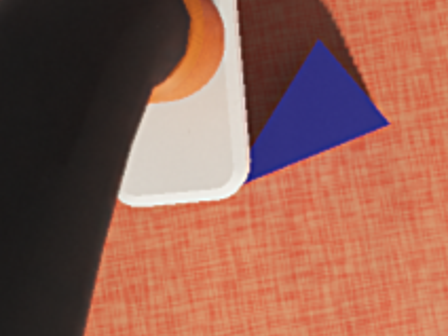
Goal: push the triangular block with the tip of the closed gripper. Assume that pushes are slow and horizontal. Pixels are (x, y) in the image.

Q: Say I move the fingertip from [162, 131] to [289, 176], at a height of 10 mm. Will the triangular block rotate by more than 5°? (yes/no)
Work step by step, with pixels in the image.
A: In the image, it goes mostly right.
The center of mass is at [311, 116].
The push's line passes below the center of mass.
Pushing right, below the center of mass, turns it counterclockwise.
Answer: yes
